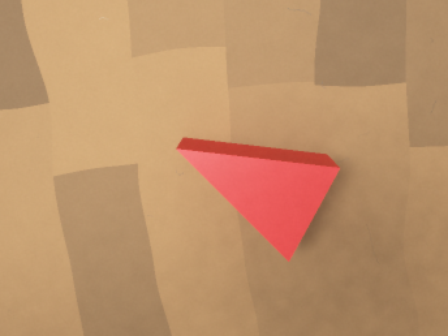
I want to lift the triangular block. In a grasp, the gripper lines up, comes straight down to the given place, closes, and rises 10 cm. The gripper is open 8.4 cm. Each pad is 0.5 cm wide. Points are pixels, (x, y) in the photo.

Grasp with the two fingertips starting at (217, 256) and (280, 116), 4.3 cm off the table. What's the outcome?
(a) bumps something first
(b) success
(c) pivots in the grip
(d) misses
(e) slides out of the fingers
d
